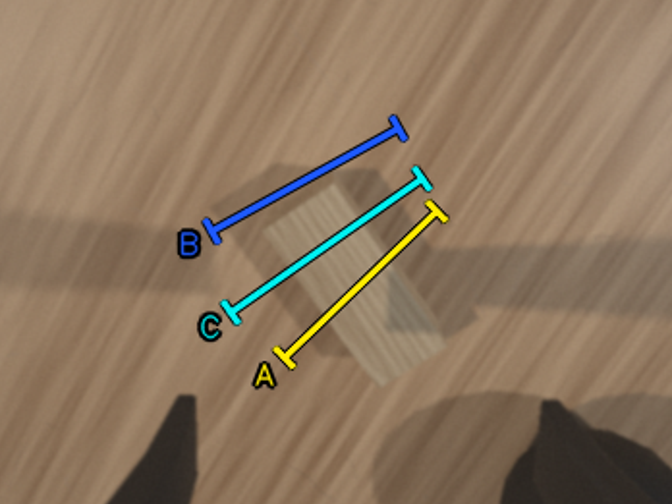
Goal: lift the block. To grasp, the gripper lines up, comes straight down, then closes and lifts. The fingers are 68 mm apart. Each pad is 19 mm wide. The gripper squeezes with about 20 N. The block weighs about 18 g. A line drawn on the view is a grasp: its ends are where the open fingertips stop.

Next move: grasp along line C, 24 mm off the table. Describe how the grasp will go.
The fingers miss it, and close on air.
